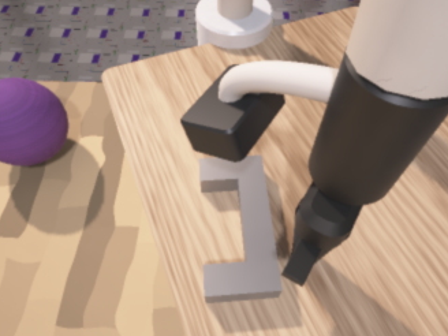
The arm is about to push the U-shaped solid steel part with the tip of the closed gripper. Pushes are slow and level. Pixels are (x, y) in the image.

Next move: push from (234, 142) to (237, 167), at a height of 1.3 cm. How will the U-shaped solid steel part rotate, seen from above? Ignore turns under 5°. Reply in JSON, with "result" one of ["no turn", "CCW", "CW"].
{"result": "no turn"}
